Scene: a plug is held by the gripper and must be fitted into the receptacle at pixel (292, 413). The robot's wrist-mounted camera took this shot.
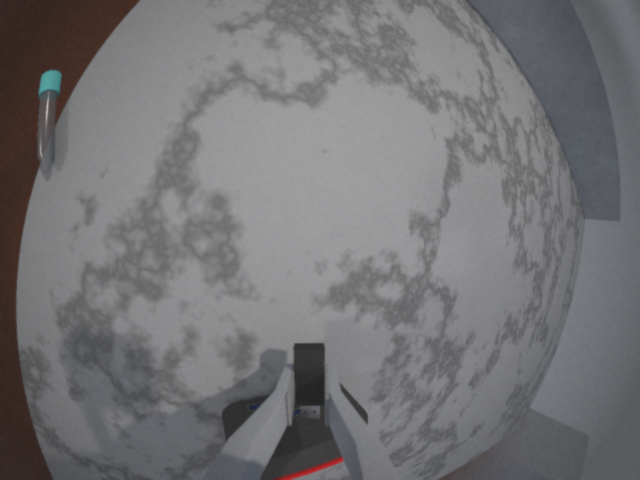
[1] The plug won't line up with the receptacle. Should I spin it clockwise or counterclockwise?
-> Spin it 23° counterclockwise.

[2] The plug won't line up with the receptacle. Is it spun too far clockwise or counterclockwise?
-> It's spun 23° too far clockwise.

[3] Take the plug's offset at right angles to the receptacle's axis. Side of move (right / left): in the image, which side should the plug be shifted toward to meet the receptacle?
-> Left

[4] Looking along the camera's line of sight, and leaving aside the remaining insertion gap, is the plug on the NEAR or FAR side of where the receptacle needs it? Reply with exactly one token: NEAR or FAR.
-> NEAR

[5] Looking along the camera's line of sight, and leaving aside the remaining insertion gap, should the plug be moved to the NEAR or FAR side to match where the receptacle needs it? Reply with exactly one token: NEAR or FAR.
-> FAR

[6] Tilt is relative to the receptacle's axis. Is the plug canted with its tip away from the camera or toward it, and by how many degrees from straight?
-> Tip toward the camera, 7°

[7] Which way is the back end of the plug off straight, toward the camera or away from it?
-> Away from the camera, by 7°.

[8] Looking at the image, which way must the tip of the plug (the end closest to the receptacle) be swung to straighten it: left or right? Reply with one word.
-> right

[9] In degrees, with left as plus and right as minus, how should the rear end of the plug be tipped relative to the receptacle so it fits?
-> +5°
